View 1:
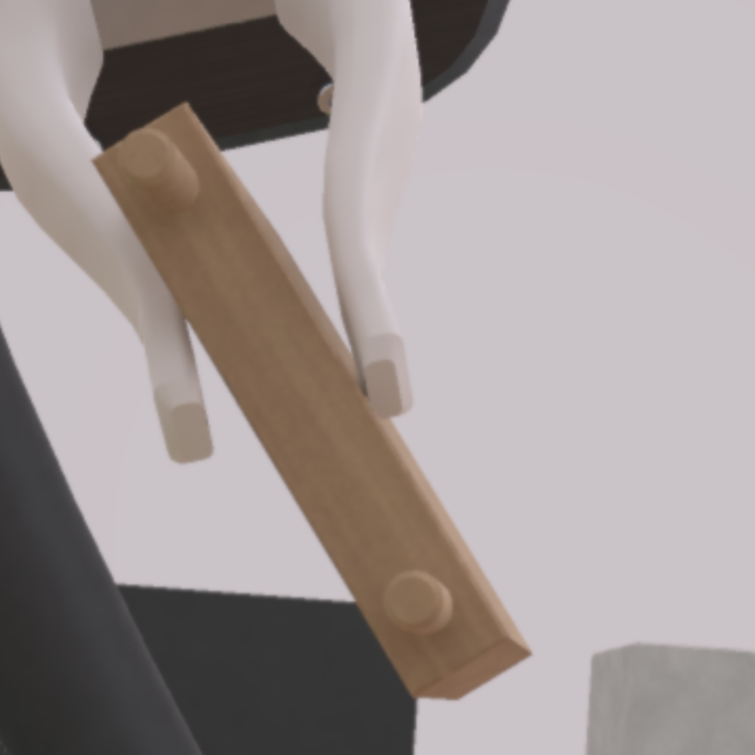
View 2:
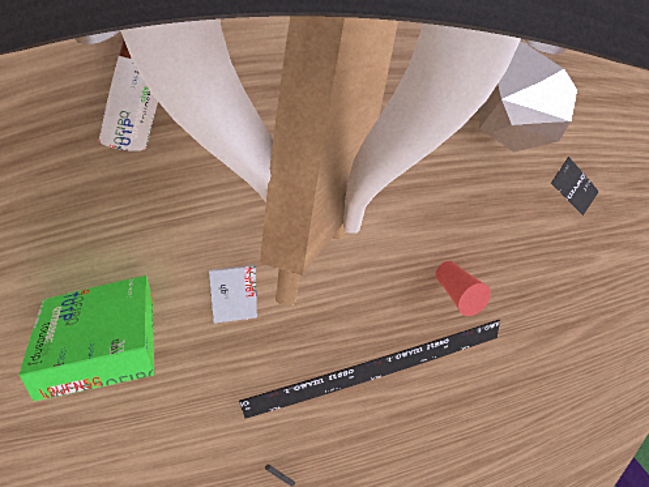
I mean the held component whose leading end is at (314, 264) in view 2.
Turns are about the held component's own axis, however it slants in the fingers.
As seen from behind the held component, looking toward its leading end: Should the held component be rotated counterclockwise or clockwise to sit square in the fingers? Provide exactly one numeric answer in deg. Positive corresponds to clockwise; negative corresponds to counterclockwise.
-17.8
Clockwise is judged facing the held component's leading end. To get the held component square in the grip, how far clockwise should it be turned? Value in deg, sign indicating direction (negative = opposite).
+17.8
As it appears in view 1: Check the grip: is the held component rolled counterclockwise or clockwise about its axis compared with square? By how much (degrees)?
17.8° counterclockwise
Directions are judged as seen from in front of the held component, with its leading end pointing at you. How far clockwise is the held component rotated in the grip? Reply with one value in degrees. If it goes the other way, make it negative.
-17.8
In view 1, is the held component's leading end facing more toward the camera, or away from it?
Toward
